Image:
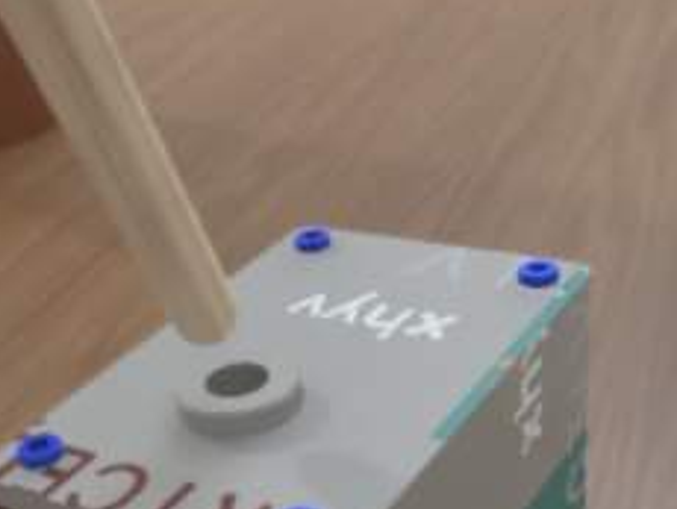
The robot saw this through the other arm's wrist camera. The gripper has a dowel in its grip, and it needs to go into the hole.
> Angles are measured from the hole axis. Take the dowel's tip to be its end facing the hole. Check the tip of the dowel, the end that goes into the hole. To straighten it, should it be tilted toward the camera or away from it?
Toward the camera

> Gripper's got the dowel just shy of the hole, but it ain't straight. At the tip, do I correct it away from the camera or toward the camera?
Toward

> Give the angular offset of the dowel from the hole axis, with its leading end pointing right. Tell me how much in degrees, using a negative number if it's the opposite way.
12

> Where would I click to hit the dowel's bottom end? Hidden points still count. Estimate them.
[215, 334]

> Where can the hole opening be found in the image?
[236, 379]

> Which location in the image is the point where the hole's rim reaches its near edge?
[240, 396]

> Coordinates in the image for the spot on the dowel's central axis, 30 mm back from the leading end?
[92, 96]

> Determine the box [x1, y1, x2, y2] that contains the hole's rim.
[203, 362, 269, 397]

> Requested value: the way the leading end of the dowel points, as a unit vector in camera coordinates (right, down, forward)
[0.29, 0.57, 0.77]

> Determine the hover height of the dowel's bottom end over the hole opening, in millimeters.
5.7 mm

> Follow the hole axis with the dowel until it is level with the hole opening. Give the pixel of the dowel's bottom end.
[225, 381]

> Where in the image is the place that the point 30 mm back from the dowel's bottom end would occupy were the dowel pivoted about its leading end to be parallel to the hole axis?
[158, 41]
